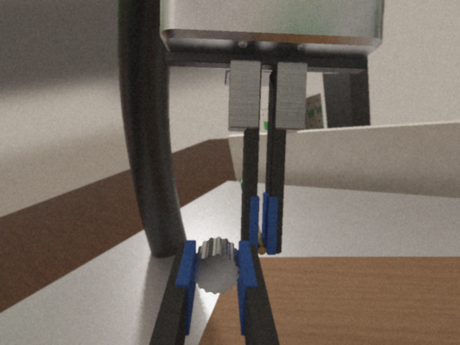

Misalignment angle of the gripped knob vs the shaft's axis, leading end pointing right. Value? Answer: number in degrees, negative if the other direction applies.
1
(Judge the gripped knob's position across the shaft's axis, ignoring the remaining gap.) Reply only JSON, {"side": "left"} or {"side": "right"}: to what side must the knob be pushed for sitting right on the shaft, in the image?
{"side": "right"}
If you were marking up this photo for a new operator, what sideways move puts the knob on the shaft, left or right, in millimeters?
Right, 26.9 mm
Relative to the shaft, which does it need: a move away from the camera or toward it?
away
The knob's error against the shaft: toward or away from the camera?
Toward
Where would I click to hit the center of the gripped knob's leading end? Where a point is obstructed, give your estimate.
(217, 255)
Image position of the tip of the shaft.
(261, 251)
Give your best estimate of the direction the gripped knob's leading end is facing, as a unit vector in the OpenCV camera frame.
[-0.01, -0.26, 0.97]
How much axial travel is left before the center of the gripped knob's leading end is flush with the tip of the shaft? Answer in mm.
17.0 mm
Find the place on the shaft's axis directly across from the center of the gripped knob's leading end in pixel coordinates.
(266, 266)
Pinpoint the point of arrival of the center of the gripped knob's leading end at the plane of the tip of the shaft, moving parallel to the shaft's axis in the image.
(217, 240)
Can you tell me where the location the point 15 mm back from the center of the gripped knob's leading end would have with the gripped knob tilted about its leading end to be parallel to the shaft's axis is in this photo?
(216, 271)
